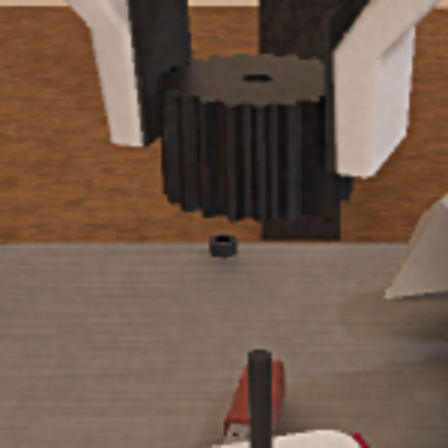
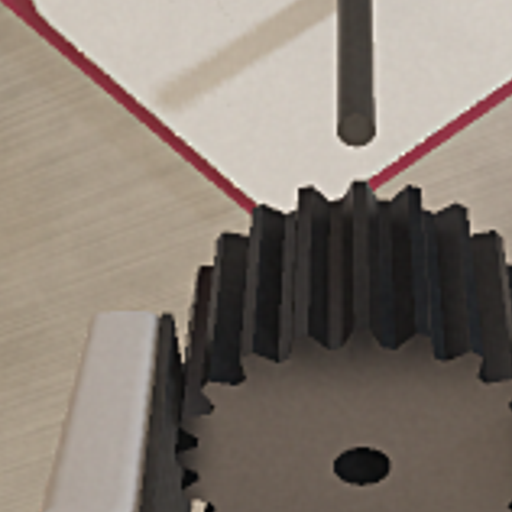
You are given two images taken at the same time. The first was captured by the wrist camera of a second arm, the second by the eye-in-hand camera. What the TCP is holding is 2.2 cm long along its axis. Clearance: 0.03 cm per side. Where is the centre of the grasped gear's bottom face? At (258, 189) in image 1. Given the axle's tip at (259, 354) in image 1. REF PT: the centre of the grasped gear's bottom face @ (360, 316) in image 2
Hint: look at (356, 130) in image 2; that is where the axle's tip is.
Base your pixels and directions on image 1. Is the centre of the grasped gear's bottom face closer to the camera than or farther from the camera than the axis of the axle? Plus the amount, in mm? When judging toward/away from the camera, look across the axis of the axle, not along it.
Farther, 0.1 mm

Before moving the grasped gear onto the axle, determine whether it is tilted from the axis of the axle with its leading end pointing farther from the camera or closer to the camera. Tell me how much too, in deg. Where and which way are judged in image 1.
0°
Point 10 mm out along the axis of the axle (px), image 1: (259, 310)
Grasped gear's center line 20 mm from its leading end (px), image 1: (257, 88)
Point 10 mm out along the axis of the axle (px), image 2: (356, 177)
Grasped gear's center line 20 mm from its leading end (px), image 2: (362, 451)
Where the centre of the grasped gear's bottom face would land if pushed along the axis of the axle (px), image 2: (357, 129)
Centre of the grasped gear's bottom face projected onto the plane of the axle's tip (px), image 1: (260, 354)
